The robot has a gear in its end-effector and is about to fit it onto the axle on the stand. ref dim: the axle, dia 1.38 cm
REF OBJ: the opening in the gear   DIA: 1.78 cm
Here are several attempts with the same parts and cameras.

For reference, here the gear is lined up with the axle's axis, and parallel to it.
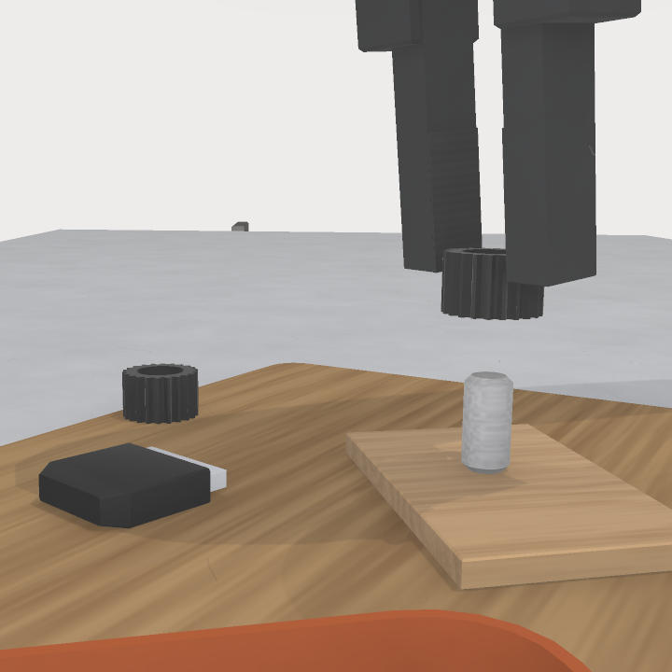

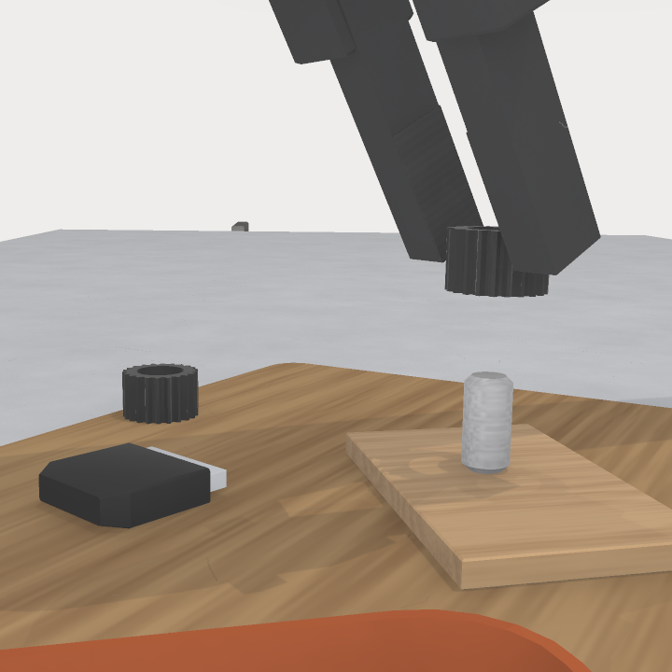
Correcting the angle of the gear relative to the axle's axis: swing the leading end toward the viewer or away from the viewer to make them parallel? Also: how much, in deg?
0 degrees
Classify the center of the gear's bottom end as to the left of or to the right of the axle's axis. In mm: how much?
1.0 mm right
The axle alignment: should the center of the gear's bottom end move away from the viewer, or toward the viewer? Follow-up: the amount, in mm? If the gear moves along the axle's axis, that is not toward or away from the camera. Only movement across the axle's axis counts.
1.8 mm away
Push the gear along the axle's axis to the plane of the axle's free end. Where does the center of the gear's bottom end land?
[492, 376]
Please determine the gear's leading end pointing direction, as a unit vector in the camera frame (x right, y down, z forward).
[-0.02, 0.99, 0.17]
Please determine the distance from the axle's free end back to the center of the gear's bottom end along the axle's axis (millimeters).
24.2
